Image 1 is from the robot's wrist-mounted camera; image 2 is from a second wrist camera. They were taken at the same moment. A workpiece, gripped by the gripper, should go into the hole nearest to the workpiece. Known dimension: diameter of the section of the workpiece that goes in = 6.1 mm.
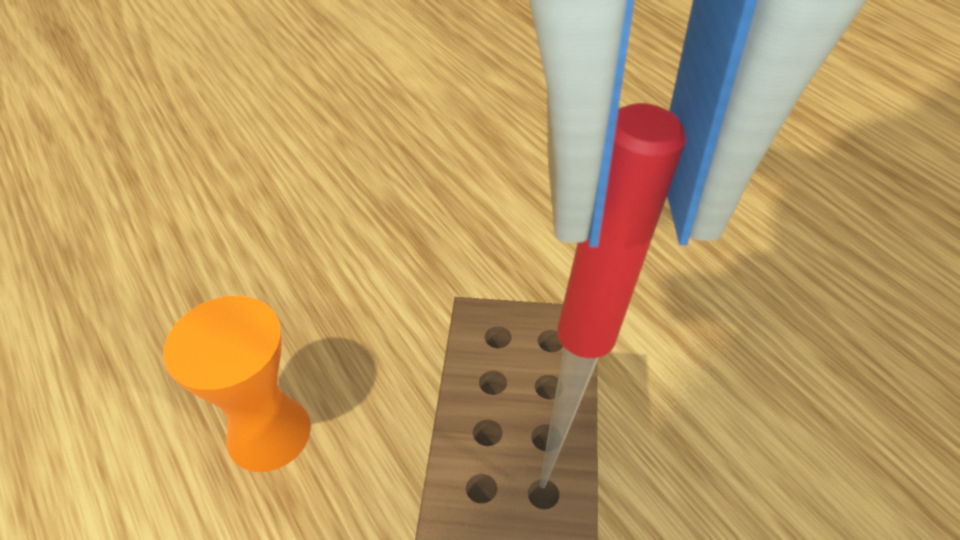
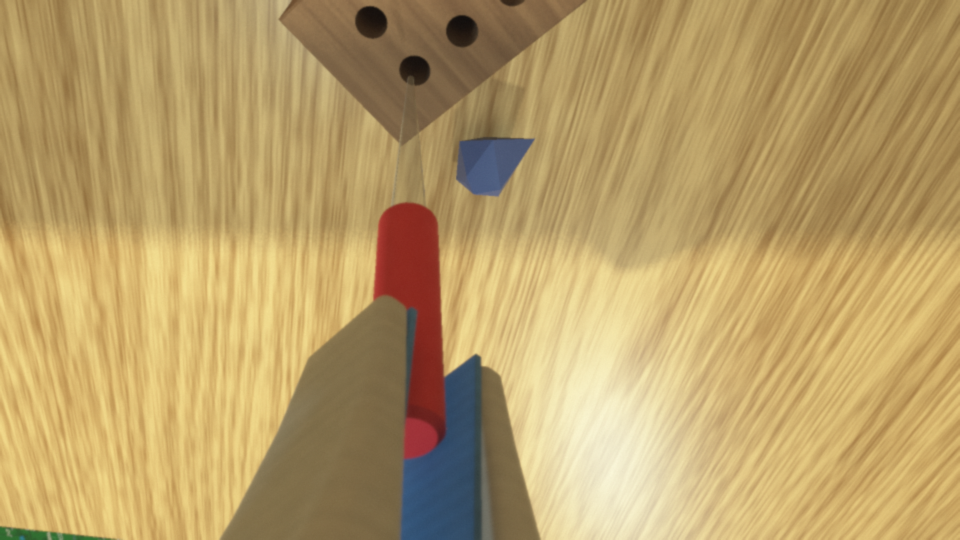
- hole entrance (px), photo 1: (543, 494)
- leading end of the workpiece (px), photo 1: (542, 485)
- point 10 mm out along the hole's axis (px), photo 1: (545, 473)
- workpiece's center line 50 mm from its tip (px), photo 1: (582, 348)
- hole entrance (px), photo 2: (414, 70)
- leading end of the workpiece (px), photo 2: (410, 78)
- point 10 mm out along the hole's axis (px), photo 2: (411, 88)
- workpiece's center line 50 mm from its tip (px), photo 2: (408, 212)
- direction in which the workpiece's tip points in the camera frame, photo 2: [-0.07, -0.63, 0.77]
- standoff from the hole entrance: 5 mm
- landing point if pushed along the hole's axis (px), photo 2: (412, 69)
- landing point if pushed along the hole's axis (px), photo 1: (541, 495)
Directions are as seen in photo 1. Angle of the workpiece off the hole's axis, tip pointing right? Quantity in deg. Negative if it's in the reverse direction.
-5
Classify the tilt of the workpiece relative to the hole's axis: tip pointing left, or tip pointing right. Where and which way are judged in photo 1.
left
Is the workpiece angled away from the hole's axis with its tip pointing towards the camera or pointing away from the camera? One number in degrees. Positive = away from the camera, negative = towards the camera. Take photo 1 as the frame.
-1
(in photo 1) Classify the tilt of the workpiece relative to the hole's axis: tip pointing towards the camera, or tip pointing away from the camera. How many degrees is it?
towards, 1°
